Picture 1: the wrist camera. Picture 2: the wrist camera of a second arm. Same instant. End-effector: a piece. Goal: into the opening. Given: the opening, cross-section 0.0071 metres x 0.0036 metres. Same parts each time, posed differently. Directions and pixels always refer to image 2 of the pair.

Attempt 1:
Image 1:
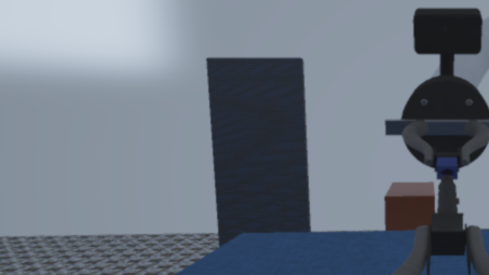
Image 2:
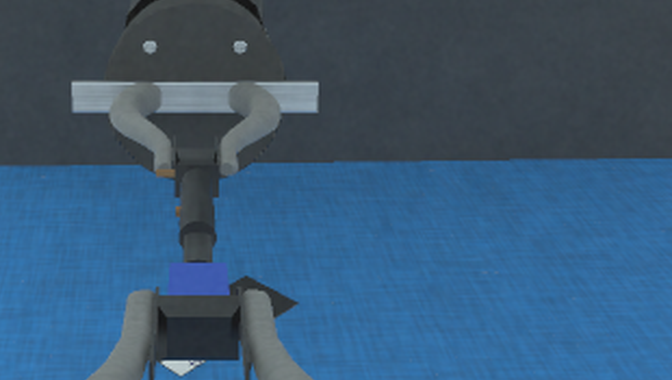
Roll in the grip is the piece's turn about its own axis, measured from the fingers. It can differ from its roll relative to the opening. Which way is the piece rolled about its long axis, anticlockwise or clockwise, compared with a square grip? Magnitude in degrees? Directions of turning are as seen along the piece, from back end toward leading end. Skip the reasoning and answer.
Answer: 0 degrees

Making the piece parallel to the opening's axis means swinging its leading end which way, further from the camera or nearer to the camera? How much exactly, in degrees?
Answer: 0 degrees

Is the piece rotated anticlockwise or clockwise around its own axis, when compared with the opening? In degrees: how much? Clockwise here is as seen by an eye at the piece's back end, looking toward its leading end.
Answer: 0 degrees

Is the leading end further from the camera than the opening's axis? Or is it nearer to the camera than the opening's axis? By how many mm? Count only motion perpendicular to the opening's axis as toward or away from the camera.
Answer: 0 mm
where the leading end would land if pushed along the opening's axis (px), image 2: [198, 280]

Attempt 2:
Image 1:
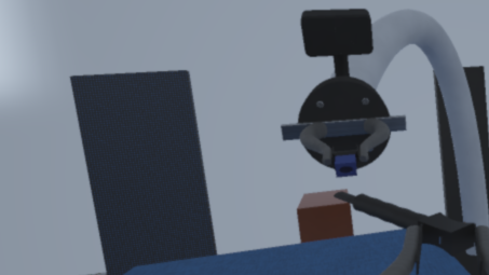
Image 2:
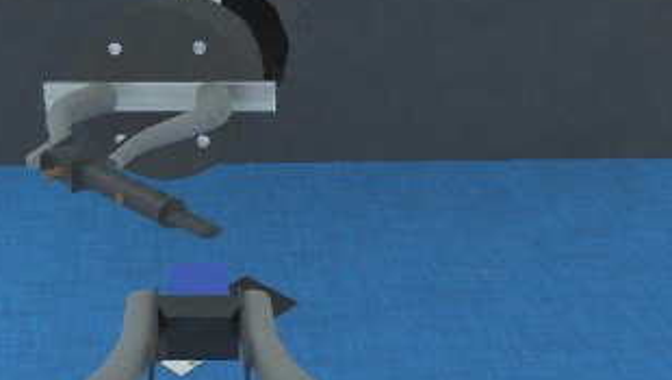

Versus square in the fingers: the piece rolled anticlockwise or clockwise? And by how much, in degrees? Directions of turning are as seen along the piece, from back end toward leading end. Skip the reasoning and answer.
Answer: anticlockwise, 1 degree

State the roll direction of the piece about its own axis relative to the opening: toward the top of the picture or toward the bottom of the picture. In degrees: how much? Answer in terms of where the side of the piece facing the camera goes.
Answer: down, 2 degrees

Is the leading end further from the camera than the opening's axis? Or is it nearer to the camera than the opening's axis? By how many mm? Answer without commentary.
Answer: further, 2 mm
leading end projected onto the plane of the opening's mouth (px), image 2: [215, 291]
